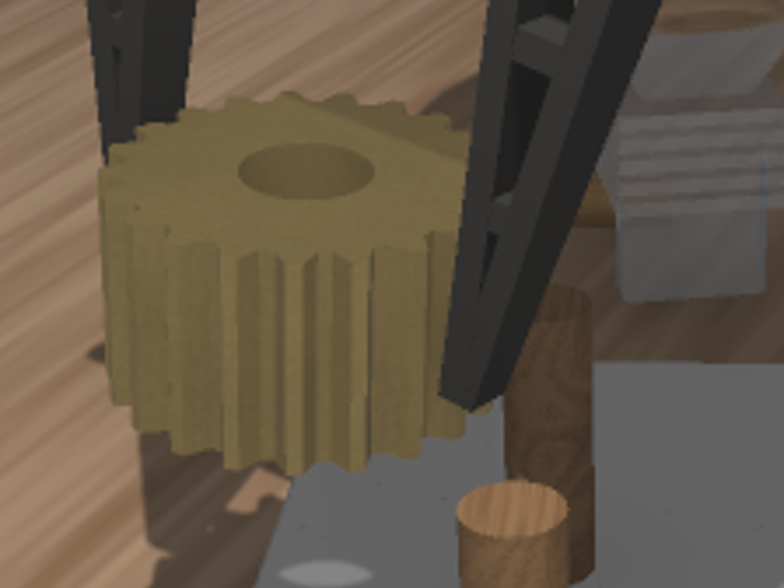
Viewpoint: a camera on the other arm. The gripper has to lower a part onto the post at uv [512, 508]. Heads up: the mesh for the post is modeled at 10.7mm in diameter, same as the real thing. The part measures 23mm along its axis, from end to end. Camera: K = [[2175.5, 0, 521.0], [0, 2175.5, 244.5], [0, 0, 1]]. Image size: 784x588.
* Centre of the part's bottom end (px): (306, 369)
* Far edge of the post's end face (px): (508, 481)
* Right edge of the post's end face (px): (567, 505)
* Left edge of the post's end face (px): (456, 512)
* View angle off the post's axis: 60 degrees
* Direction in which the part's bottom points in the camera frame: [-0.05, 0.89, 0.45]
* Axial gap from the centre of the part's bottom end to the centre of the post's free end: 0.31 cm
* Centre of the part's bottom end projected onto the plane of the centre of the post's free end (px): (307, 395)

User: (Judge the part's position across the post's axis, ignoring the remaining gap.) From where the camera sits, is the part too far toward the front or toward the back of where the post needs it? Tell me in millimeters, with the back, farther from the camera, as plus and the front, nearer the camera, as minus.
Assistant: +26.2 mm

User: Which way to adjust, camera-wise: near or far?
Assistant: Near.

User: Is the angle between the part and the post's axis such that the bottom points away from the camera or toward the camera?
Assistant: Away

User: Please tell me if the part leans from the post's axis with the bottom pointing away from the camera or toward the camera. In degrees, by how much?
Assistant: 4 degrees away

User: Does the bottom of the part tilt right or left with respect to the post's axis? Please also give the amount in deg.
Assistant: 4 degrees left

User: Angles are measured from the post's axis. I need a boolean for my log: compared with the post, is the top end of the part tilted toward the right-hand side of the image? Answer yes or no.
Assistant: yes

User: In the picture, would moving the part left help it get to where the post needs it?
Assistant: No

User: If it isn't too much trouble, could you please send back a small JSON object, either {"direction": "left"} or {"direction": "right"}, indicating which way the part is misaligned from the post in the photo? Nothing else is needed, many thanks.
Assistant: {"direction": "left"}
